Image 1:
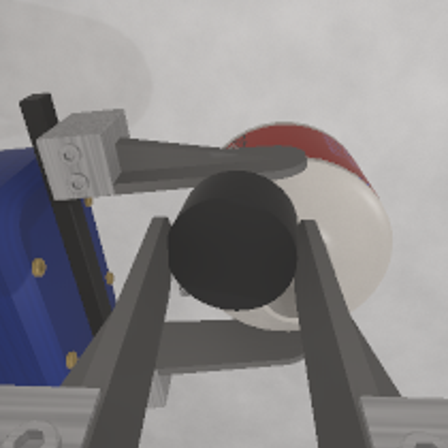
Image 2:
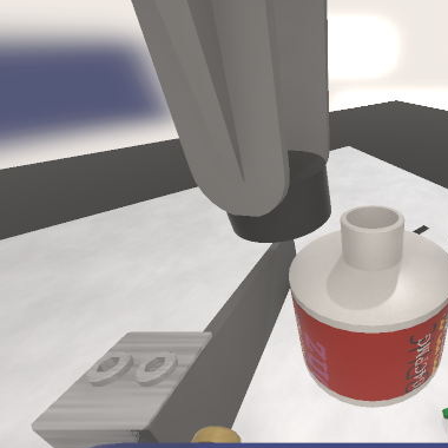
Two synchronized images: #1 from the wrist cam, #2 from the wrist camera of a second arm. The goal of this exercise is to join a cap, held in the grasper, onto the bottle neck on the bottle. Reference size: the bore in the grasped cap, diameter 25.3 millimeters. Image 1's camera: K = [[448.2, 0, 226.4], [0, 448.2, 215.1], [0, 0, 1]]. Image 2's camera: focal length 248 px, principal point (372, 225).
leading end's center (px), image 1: (239, 224)
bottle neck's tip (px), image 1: (297, 291)
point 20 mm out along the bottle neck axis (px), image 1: (306, 341)
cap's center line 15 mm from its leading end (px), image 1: (230, 256)
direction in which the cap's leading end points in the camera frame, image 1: [0.15, -0.45, 0.88]
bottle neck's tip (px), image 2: (372, 216)
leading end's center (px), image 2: (284, 215)
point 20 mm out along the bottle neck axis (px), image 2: (372, 161)
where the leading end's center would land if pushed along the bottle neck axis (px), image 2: (287, 234)
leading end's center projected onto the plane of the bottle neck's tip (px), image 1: (239, 211)

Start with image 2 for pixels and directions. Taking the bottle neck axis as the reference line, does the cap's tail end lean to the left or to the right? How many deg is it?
left, 2°

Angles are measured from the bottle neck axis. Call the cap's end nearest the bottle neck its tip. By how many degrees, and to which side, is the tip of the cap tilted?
2° to the right

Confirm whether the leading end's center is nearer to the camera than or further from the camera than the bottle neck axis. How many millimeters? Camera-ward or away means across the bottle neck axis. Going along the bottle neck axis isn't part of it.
nearer, 9.2 mm

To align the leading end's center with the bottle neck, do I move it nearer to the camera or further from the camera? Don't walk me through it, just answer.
further

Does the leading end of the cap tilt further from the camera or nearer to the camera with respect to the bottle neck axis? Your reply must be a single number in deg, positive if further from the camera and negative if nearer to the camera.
+7

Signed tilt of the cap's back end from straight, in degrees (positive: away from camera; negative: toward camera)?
-7°
